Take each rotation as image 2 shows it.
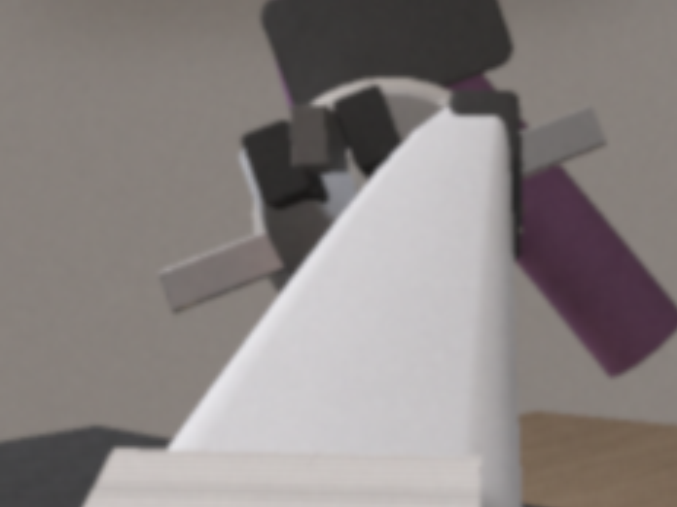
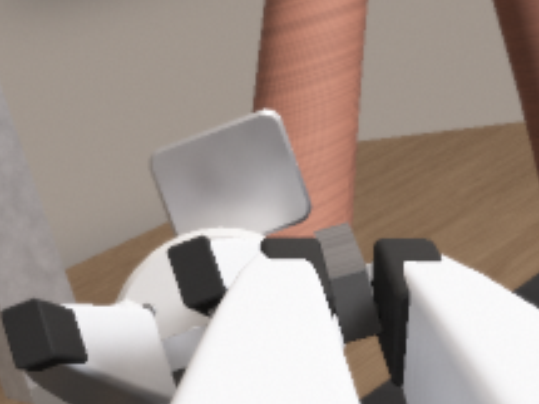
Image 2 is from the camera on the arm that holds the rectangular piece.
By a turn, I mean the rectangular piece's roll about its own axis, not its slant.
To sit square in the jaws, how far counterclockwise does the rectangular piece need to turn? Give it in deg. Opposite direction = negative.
-18
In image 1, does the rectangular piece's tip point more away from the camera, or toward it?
toward
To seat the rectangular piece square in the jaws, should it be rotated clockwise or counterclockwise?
clockwise
